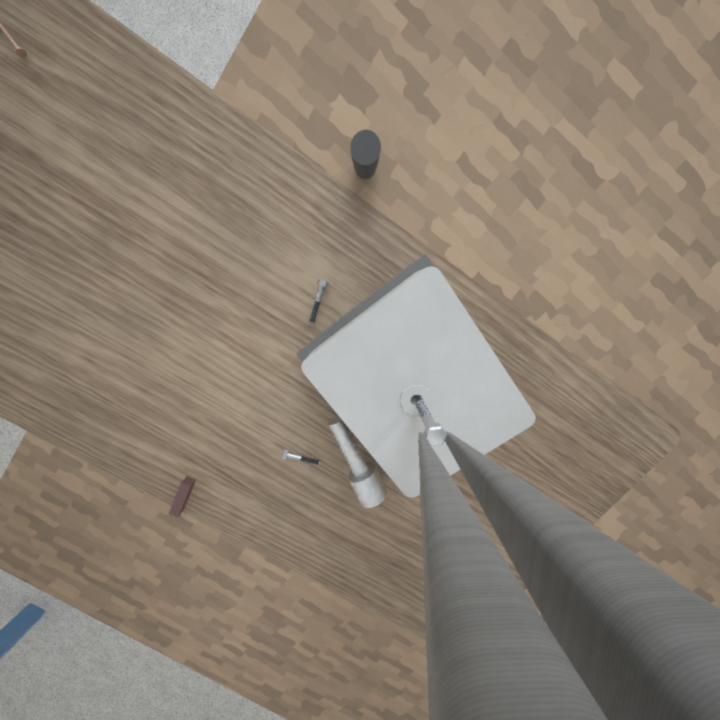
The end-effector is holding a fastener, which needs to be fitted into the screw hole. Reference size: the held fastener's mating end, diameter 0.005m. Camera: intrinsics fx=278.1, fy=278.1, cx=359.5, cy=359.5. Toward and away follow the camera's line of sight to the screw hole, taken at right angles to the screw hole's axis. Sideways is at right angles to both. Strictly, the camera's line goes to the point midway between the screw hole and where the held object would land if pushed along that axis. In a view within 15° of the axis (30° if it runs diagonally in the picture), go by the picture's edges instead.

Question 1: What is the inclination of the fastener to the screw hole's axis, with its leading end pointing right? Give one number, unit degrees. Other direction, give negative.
0.0

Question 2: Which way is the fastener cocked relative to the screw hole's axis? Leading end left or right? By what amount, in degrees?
0.0°

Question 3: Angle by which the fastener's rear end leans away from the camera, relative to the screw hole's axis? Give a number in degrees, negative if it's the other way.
0.0

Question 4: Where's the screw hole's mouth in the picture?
(416, 400)

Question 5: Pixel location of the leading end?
(420, 404)

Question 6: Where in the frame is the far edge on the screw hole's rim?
(419, 405)

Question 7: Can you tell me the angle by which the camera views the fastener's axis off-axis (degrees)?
25.2°

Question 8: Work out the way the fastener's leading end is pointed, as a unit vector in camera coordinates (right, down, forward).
[0.01, -0.24, 0.97]

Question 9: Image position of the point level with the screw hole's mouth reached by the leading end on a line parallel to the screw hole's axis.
(418, 400)

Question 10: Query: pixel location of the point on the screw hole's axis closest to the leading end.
(418, 404)
